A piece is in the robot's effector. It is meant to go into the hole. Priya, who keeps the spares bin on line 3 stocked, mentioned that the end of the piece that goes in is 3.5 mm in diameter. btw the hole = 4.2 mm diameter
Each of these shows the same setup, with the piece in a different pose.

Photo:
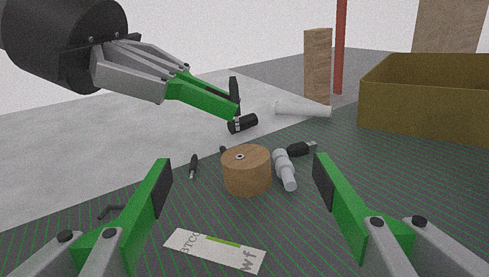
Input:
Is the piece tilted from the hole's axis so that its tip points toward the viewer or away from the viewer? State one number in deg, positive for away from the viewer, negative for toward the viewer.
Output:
-5
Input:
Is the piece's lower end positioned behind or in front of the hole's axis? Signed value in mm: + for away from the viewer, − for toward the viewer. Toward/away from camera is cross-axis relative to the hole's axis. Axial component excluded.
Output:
0
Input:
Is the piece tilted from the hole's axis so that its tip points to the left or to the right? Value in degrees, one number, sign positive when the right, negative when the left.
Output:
-2

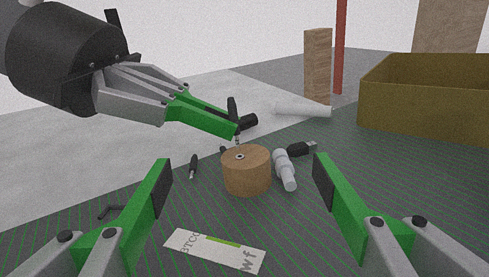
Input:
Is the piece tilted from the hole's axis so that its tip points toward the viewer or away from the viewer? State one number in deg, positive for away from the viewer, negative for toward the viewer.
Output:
-1
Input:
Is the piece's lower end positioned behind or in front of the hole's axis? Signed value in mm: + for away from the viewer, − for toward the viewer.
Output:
-3
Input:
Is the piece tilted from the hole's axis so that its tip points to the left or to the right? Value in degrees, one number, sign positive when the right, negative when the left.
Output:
1

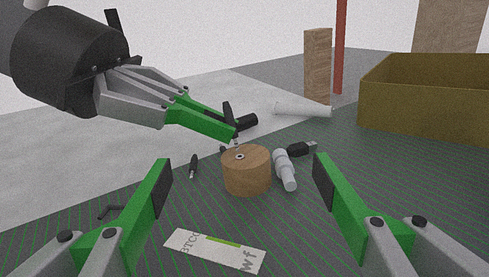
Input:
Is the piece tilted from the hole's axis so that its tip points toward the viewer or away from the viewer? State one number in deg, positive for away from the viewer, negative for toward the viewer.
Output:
-8
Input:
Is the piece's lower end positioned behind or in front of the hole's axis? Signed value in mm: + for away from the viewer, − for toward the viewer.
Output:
-1
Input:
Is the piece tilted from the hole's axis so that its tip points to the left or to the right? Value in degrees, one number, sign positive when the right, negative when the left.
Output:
6
